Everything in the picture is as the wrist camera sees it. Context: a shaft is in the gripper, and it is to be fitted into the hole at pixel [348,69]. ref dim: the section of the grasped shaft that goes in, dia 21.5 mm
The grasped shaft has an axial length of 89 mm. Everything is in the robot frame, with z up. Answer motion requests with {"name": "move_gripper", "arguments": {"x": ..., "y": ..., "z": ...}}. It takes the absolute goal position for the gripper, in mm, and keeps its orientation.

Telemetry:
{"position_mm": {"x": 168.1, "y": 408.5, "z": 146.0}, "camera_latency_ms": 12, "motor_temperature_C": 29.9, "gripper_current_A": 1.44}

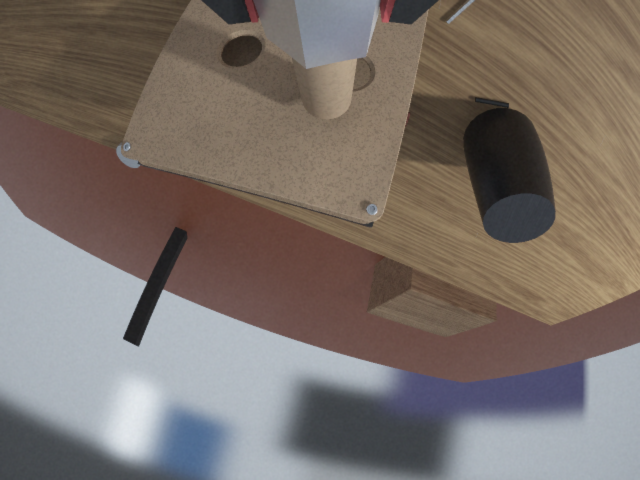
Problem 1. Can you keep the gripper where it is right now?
{"name": "move_gripper", "arguments": {"x": 168.1, "y": 408.5, "z": 146.0}}
